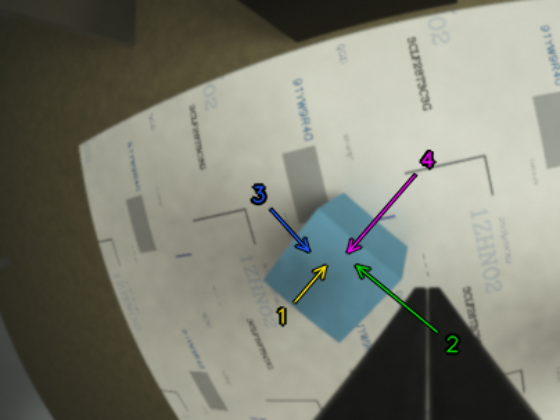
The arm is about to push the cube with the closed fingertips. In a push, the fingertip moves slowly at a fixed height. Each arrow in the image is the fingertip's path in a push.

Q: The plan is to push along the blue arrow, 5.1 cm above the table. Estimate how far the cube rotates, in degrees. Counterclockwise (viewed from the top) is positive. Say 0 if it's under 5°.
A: 0
